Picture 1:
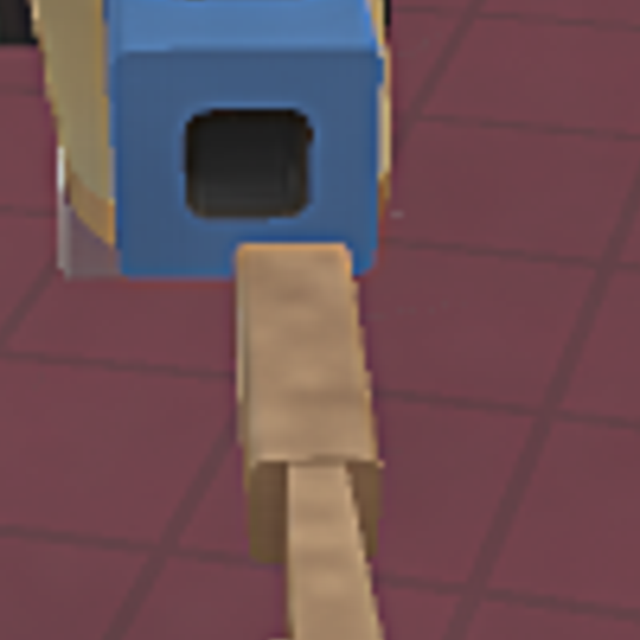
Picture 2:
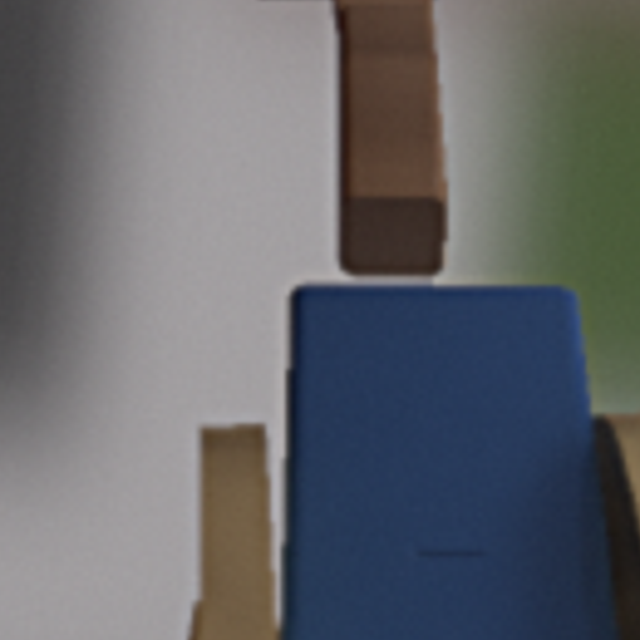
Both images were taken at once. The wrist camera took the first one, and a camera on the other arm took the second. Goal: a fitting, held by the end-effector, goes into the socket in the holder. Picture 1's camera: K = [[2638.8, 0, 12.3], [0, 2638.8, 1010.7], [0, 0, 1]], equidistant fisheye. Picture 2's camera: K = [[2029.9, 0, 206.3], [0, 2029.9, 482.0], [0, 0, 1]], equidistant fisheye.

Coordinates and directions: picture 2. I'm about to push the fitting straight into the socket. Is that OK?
Not yet. Shift the fitting 1.5 mm right and 1.5 mm away from the camera. Then push it straight in.
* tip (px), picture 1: (290, 288)
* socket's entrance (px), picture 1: (247, 165)
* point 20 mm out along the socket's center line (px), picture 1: (278, 369)
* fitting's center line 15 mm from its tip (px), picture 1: (309, 460)
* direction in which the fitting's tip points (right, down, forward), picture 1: [0.03, -0.73, 0.68]
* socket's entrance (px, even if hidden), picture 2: (428, 389)
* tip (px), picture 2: (393, 237)
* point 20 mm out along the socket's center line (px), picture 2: (416, 147)
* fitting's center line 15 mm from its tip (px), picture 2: (386, 81)
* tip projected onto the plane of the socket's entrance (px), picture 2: (397, 368)
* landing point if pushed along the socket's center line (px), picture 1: (274, 190)
